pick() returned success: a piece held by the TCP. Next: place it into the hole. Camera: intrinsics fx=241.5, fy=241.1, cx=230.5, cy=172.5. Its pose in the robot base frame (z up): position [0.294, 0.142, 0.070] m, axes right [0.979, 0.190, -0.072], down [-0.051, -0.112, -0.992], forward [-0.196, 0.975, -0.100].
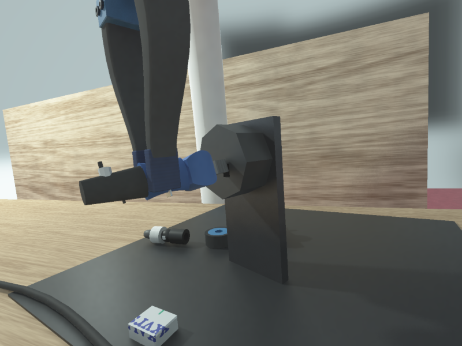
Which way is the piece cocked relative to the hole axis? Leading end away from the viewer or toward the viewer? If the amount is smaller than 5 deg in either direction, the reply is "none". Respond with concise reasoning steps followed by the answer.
If it were straight, the piece would be seen about 50° from end-on
It's seen about 48° from end-on
Its tail end leans 50 - 48 = 2° toward the viewer, so its leading end points away from the viewer
So: none
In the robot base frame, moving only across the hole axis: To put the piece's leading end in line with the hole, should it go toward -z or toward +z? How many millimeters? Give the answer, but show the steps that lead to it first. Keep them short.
Move toward the bottom of the picture ≈ 3.8 mm, along [0.08, -0.06, -0.99]
Move away from the viewer ≈ 0.2 mm, along [-0.79, 0.60, -0.10]
z: 3.8 × -0.99 + 0.2 × -0.1 = -3.8 mm
So: -z, 3.8 mm
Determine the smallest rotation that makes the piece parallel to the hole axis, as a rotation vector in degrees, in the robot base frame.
[-2, 1, -2]
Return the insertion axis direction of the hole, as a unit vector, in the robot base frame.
[0.60, 0.80, 0.00]
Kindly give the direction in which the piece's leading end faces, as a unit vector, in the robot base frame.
[0.57, 0.82, 0.04]
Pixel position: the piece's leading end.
[224, 166]
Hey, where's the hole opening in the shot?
[226, 170]
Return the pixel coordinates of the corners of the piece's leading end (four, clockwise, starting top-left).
[220, 161], [225, 159], [228, 171], [223, 172]
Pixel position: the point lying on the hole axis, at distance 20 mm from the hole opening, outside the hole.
[206, 173]
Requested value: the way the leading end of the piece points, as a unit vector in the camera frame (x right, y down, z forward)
[0.71, -0.16, 0.68]
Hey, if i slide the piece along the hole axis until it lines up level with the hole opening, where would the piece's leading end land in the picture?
[225, 165]
